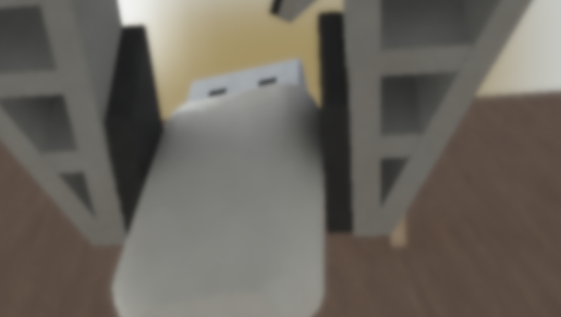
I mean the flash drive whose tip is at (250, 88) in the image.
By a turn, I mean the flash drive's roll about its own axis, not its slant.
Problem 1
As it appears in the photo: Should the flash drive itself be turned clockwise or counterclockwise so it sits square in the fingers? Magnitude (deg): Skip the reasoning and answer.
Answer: 10 deg clockwise
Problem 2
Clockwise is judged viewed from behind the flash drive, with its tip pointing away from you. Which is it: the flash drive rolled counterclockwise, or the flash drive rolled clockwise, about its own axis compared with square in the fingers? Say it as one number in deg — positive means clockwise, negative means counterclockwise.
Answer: -10
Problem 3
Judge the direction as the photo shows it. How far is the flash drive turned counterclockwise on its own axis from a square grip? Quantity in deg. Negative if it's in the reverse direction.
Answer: 10
